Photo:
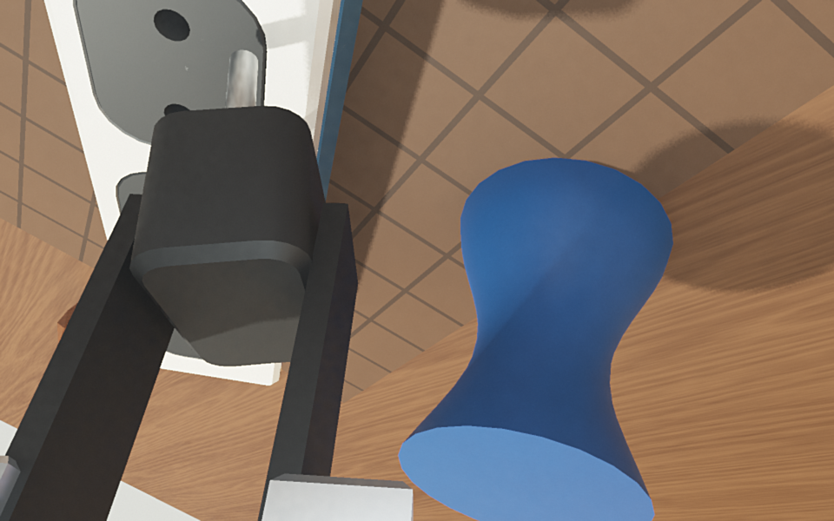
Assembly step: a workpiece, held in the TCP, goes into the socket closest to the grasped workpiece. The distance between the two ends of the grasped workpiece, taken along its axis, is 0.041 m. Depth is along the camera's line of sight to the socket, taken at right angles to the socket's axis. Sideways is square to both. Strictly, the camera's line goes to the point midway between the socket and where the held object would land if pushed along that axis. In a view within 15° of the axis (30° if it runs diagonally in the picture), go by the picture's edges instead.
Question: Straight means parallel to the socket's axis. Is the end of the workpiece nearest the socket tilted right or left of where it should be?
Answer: left
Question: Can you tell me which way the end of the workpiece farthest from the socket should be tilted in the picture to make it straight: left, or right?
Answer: Left
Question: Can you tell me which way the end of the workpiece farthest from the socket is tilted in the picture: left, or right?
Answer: Right
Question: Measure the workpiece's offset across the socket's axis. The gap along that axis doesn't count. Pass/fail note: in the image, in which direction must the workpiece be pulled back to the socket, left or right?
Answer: Left
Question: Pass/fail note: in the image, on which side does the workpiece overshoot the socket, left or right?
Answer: Right
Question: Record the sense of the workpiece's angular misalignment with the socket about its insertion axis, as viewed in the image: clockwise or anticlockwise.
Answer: anticlockwise
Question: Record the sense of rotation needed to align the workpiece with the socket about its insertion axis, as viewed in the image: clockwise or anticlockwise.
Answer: clockwise
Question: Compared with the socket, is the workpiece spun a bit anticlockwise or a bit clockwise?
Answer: anticlockwise
